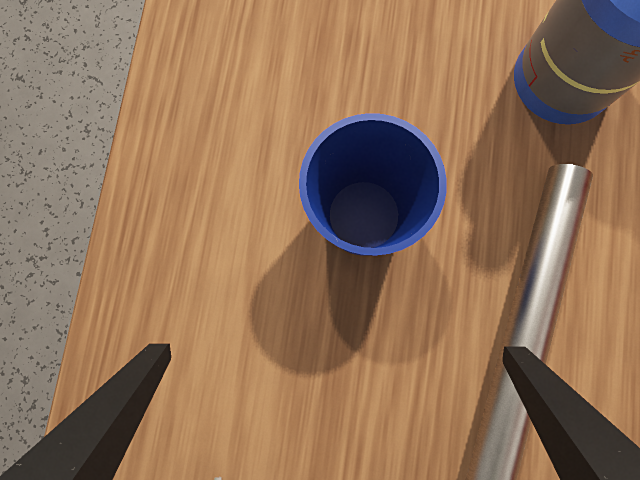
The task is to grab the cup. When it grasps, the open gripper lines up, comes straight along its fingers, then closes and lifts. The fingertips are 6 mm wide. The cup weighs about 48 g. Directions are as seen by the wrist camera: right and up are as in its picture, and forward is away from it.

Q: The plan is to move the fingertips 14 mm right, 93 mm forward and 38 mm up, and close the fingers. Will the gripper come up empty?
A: Yes.

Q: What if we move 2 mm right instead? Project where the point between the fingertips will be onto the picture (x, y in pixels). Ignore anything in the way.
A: (339, 351)

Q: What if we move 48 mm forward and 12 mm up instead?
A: (331, 298)

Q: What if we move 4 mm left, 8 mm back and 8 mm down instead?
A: (322, 381)

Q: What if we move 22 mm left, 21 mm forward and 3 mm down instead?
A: (274, 345)
